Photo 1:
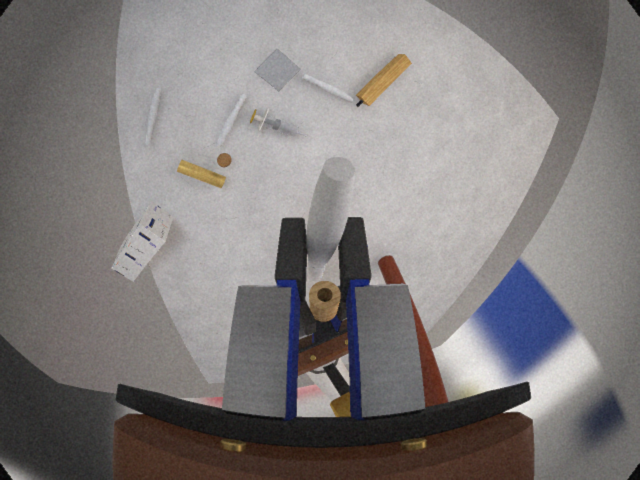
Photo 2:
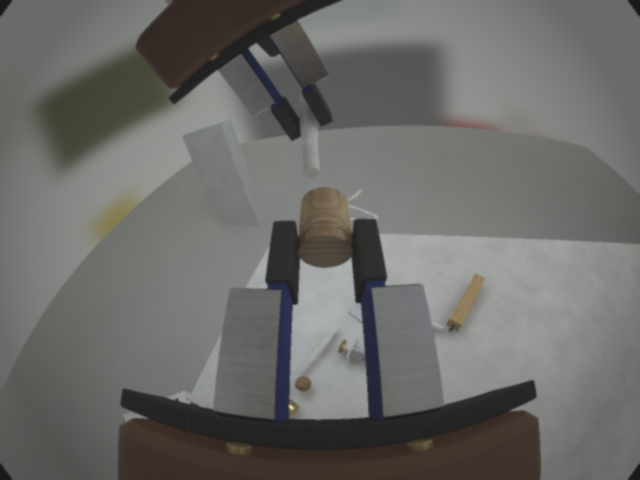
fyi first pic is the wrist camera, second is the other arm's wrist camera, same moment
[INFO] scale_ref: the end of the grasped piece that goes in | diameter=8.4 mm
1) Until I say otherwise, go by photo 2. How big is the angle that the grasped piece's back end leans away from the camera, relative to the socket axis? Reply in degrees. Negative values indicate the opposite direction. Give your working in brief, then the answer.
Leading end at (311, 172)
50 mm back along its center line: (308, 114)
If it were straight, that would be at (313, 129)
The difference has a component of 16.1 px towards the camera
At about 1.37 px/mm, that's 16.1 / 1.37 = 11.8 mm
Its back end leans asin(11.8 / 50) = 14° that way, so its leading end points away from the camera
=> -14

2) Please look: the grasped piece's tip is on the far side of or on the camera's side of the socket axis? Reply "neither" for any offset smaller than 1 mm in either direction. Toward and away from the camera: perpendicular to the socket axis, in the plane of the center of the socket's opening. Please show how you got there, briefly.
Photo 2: leading end at (311, 172), socket at (324, 205)
Photo 1: leading end at (314, 273), socket at (324, 294)
Let g be the gap along the axis, d the offset away from photo 2's camera, and s the offset to the right in photo 2
s ≈ -5.8 mm
In photo 2 it looks 16.6 mm out along the axis: 0.69 g - 0.72 d - 0.03 s = 16.6
In photo 1 it looks 10.3 mm out along the axis: 0.41 g + 0.76 d + 0.5 s = 10.3
Solving: g = 26.8 mm, d = 2.9 mm
=> Far side

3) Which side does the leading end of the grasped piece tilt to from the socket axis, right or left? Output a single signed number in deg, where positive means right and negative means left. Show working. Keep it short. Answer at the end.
Leading end at (311, 172)
50 mm back along its center line: (308, 114)
If it were straight, that would be at (313, 129)
The difference has a component of 4.4 px left
At about 1.56 px/mm, that's 4.4 / 1.56 = 2.8 mm
Its back end leans asin(2.8 / 50) = 3° that way, so its leading end points right
=> 3
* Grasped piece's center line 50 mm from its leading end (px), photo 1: (324, 231)
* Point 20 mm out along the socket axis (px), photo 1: (326, 279)
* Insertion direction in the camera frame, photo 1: [-0.03, 0.61, 0.80]
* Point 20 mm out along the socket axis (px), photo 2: (323, 176)
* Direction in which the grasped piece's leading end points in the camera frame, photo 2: [0.06, 0.91, -0.41]
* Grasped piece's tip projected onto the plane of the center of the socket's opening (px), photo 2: (310, 210)
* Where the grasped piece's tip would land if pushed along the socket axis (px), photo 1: (314, 294)

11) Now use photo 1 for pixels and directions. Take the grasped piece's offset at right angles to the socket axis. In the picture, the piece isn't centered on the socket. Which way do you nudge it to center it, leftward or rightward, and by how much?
Rightward, 6.5 mm
